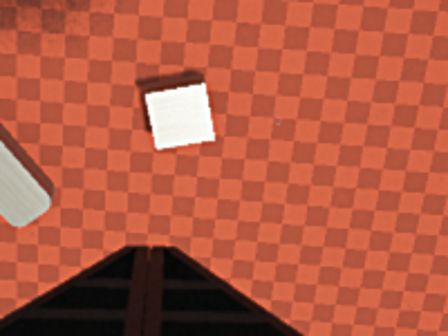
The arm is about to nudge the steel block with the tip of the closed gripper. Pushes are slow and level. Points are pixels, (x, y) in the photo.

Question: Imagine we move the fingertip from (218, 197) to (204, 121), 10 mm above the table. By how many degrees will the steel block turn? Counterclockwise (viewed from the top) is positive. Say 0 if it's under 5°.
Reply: 31
